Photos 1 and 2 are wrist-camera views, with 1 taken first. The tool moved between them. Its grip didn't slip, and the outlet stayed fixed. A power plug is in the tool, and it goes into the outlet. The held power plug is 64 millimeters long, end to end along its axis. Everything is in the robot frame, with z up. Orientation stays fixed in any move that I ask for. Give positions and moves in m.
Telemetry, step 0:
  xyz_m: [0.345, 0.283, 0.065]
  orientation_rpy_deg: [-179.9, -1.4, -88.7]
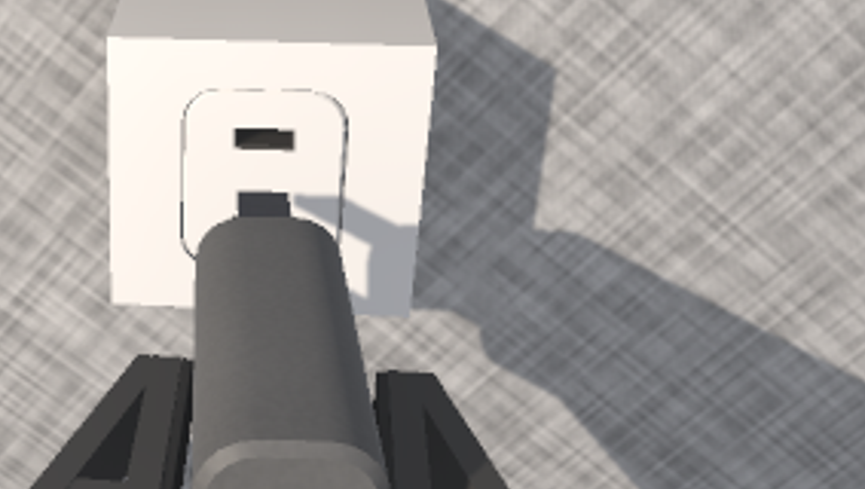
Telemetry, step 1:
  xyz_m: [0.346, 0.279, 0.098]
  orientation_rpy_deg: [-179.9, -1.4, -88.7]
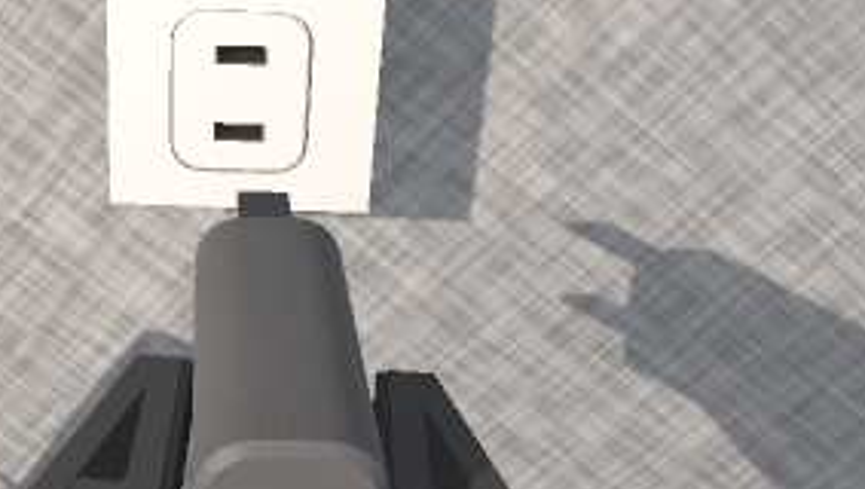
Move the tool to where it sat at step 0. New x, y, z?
[0.345, 0.283, 0.065]

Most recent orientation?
[-179.9, -1.4, -88.7]

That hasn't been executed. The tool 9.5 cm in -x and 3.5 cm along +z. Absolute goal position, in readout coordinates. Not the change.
[0.251, 0.279, 0.133]
